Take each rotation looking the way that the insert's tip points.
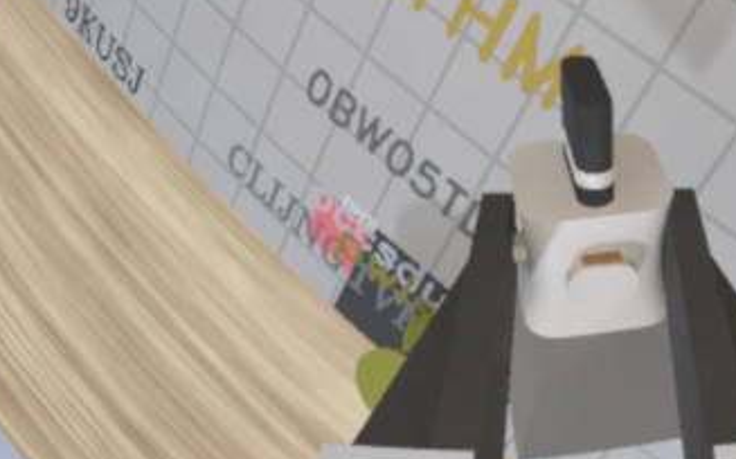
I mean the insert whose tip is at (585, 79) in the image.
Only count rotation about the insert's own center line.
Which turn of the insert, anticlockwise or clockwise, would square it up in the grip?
anticlockwise
